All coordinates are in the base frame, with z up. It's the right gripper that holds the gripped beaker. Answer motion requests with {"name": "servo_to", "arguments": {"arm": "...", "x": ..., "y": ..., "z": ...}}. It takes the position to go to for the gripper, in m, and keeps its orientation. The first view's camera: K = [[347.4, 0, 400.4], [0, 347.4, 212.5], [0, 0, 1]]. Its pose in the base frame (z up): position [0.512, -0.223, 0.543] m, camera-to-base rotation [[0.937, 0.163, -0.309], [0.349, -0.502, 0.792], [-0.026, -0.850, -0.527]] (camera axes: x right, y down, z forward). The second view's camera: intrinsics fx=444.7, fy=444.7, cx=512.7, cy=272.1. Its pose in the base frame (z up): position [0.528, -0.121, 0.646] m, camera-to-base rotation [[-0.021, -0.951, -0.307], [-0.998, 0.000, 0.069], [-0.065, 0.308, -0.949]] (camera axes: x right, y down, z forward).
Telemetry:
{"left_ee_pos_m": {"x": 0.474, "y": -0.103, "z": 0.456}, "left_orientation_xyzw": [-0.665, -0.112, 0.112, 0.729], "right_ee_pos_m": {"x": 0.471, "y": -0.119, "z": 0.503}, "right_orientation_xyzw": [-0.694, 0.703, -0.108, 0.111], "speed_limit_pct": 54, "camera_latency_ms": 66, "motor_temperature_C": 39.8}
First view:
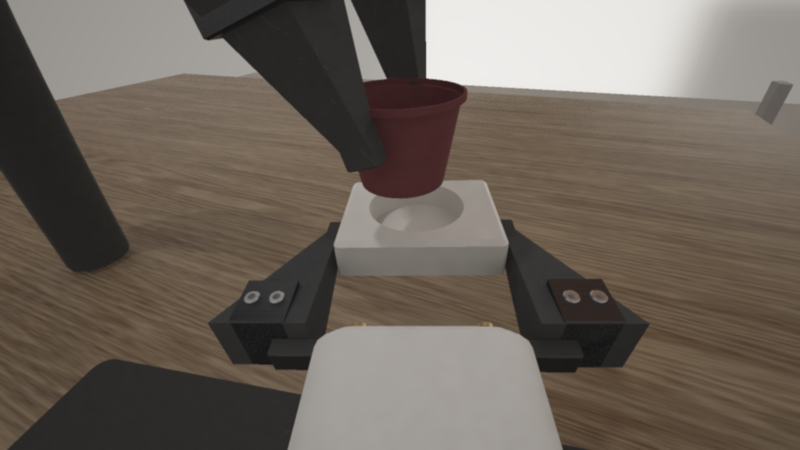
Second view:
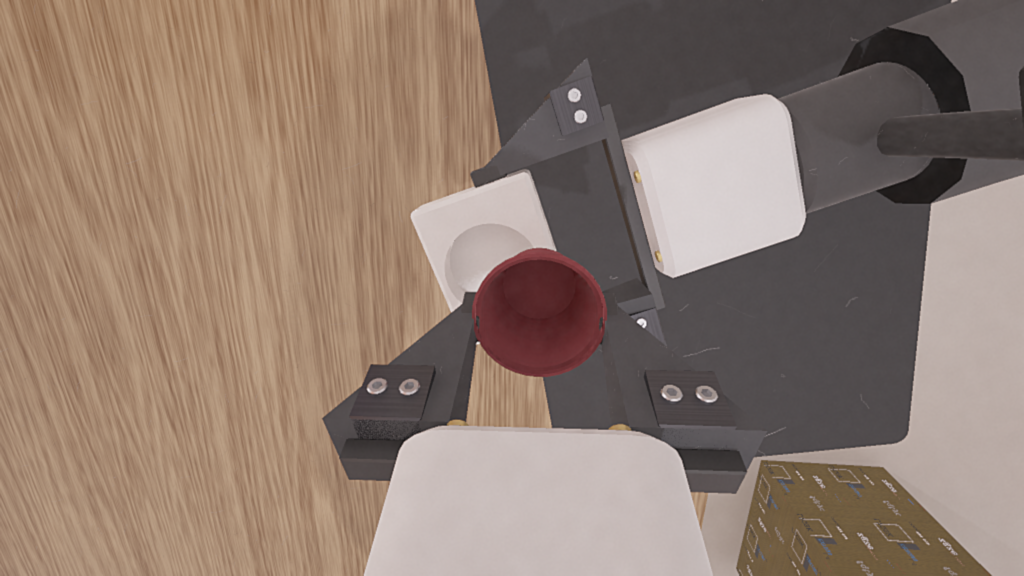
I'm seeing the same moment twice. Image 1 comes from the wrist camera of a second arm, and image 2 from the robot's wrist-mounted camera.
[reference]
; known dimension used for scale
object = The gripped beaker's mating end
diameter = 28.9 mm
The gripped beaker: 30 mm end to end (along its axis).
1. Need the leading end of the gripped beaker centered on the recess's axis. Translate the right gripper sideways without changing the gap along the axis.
{"name": "servo_to", "arguments": {"arm": "right", "x": 0.469, "y": -0.099, "z": 0.503}}

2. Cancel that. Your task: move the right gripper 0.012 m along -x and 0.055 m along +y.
{"name": "servo_to", "arguments": {"arm": "right", "x": 0.459, "y": -0.064, "z": 0.503}}

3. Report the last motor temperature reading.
39.8 C
